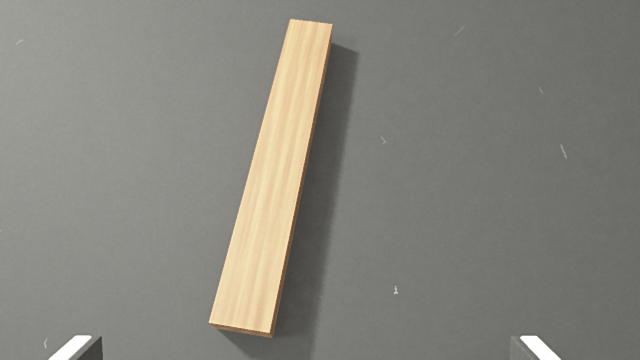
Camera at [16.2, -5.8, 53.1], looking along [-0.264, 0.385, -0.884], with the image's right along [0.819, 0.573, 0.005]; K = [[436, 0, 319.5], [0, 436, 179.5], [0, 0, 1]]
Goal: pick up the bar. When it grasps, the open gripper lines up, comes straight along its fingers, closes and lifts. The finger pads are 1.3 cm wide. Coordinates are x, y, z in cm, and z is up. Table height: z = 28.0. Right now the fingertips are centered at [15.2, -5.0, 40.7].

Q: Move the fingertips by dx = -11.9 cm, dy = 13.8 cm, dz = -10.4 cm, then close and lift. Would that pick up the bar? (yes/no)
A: no

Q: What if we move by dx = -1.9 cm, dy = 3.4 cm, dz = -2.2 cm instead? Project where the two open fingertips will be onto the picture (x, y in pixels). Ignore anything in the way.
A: [167, 246] and [472, 246]

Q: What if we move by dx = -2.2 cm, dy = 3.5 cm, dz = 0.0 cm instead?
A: [140, 214] and [487, 215]
